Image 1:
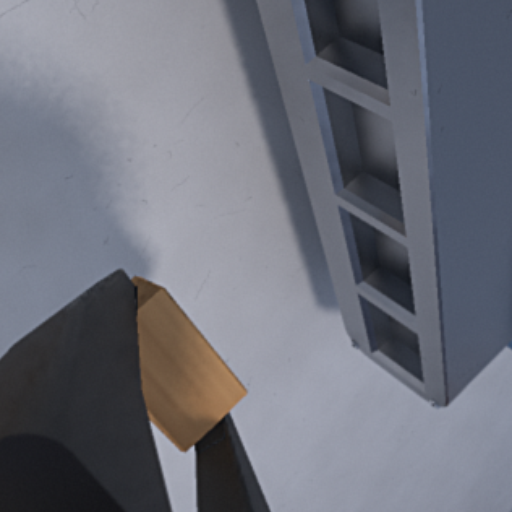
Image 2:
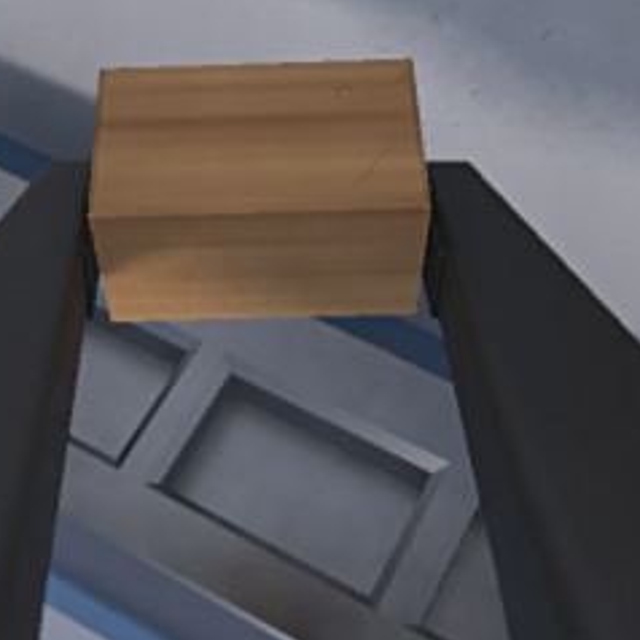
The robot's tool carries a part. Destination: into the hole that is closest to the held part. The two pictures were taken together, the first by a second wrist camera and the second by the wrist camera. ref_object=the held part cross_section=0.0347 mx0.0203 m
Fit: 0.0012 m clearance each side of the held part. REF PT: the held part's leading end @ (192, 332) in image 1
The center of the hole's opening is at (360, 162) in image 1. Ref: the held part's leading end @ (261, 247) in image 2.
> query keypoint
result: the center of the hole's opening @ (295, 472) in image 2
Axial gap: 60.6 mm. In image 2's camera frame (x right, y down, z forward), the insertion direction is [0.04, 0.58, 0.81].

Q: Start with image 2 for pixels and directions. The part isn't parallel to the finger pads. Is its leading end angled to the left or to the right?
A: Right
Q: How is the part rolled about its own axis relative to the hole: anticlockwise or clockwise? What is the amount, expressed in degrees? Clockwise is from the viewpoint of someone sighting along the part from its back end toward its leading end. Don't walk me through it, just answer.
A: 30.2° anticlockwise
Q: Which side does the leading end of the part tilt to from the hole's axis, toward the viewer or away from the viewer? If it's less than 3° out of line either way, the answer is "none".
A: none
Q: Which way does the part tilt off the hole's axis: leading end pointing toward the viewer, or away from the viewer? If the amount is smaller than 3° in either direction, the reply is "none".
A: none
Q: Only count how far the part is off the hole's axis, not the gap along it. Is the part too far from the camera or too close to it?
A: Too far from the camera, by 2 mm.
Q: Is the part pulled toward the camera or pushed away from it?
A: pushed
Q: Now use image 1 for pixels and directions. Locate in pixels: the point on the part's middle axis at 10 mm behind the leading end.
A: (162, 360)
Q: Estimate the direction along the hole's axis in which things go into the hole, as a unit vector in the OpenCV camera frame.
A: [0.72, -0.67, 0.18]
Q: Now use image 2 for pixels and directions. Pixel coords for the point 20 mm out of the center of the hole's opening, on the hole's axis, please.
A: (296, 416)
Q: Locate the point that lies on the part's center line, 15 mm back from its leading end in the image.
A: (258, 170)
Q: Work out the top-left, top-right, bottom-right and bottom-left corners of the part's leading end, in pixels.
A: (126, 188), (395, 180), (408, 311), (118, 319)
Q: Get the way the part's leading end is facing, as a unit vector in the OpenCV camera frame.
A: [0.05, 0.59, 0.80]
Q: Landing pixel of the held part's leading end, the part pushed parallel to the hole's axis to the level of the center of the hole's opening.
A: (266, 459)
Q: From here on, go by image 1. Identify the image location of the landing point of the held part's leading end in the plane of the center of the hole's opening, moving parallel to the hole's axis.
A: (363, 176)
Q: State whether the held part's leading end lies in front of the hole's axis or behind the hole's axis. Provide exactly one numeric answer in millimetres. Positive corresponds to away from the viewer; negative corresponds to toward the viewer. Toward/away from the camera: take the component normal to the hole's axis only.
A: 4
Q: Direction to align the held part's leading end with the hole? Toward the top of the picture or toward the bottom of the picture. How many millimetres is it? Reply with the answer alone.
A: 3 mm up
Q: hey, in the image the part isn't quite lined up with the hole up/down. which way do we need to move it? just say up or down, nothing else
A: up
